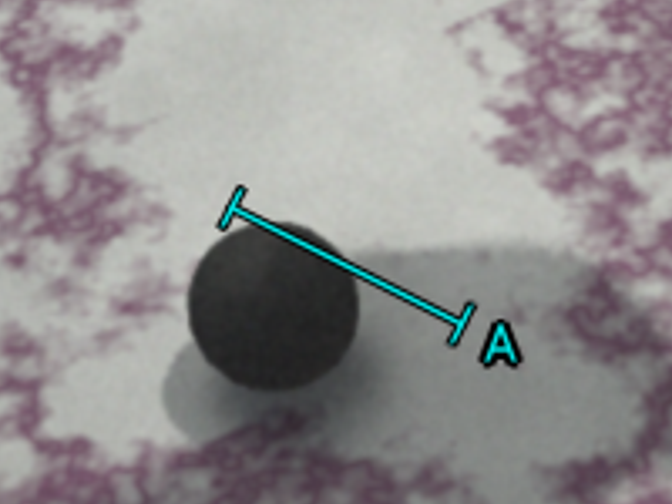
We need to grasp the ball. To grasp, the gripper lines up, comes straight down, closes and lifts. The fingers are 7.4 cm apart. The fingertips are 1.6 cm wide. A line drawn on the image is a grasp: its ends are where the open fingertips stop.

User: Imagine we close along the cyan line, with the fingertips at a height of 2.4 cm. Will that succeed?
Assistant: No.
